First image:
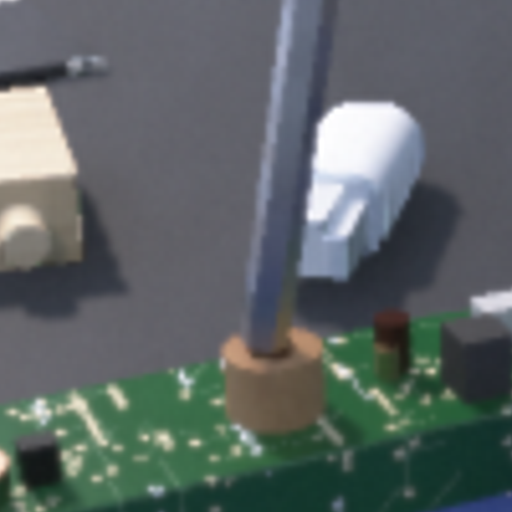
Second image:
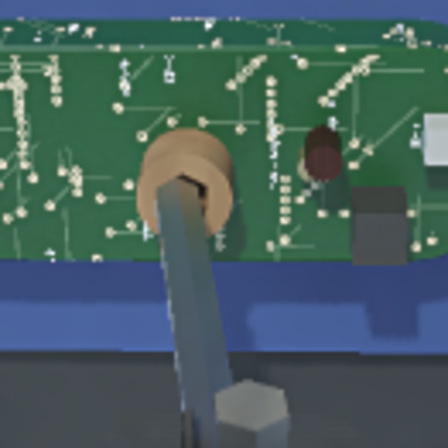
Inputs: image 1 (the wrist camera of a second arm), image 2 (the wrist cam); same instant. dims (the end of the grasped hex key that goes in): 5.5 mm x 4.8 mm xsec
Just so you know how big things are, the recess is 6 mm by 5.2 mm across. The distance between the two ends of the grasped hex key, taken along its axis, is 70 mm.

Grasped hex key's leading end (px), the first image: (263, 343)
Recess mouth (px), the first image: (272, 348)
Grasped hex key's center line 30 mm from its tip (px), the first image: (298, 93)
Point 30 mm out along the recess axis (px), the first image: (258, 90)
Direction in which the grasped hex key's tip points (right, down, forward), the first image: [-0.18, 0.88, 0.45]
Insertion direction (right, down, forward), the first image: [0.00, 0.91, 0.42]
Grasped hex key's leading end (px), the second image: (176, 196)
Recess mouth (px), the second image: (184, 199)
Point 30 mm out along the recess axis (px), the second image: (165, 328)
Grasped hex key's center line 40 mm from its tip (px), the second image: (210, 419)
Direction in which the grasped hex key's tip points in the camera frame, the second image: [-0.10, -0.60, 0.79]
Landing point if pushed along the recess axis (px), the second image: (176, 194)
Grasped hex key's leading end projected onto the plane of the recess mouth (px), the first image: (263, 348)

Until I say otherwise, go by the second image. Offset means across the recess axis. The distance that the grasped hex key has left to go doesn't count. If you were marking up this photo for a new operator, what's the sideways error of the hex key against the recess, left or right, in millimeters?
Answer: Left, 0.9 mm

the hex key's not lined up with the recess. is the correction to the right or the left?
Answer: to the right

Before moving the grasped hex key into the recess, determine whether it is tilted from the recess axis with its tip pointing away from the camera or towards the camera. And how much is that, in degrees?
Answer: Towards, 5°

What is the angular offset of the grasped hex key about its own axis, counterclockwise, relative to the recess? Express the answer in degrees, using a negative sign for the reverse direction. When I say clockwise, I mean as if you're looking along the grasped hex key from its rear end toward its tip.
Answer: -1

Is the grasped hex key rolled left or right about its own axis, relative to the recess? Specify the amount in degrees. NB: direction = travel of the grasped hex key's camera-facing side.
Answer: Right, 1°

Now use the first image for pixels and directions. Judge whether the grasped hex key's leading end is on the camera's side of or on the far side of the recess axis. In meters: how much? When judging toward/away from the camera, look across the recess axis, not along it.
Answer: Far side, 0.0002 m

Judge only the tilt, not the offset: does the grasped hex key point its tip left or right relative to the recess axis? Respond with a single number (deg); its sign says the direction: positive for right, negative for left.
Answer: -10

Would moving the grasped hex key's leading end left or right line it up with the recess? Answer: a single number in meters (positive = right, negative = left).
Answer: +0.0010

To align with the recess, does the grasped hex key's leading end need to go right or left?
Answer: Right
